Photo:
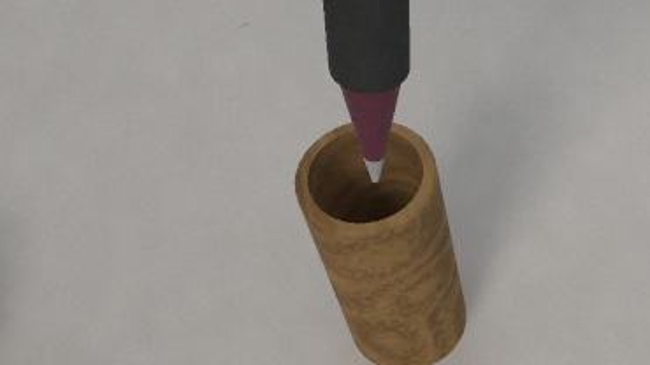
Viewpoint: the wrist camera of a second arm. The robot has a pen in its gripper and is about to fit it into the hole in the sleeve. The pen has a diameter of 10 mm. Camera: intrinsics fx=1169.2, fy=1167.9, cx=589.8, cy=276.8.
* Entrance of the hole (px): (365, 174)
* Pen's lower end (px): (375, 180)
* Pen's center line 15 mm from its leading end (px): (371, 102)
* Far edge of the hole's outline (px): (352, 131)
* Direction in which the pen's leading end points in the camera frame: [-0.11, 0.60, 0.79]
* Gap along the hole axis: 7.8 mm
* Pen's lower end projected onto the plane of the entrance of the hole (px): (384, 211)
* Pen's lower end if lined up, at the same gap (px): (355, 143)
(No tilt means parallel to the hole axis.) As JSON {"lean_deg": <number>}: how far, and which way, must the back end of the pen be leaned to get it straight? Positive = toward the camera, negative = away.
{"lean_deg": 5}
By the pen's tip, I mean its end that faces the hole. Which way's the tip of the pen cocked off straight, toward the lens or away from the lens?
Toward
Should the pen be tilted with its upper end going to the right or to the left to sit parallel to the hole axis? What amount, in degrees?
9 degrees left
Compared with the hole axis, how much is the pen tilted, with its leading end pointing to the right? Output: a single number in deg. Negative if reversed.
-9
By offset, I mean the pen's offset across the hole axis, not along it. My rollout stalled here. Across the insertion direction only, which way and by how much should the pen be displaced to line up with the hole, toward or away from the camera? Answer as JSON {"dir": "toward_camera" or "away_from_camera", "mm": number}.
{"dir": "away_from_camera", "mm": 7.1}
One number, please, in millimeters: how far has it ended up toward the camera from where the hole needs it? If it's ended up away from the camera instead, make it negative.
+7.1 mm
